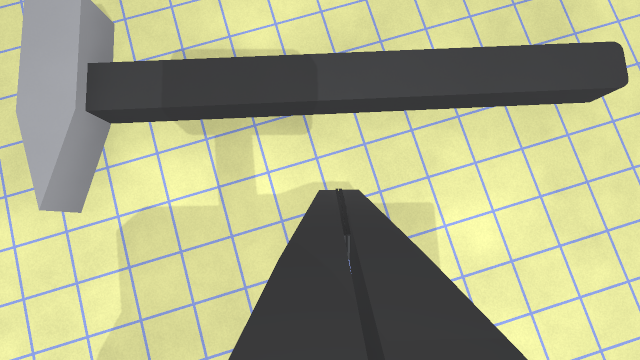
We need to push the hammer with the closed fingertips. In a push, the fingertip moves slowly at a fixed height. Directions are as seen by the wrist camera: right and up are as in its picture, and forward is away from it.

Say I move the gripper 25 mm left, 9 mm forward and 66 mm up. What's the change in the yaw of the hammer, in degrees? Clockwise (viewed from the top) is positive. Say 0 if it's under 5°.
-15

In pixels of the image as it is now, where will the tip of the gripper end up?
(284, 60)

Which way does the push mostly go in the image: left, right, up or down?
up

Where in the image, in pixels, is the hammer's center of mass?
(111, 86)

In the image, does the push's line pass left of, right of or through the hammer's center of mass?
Right of it
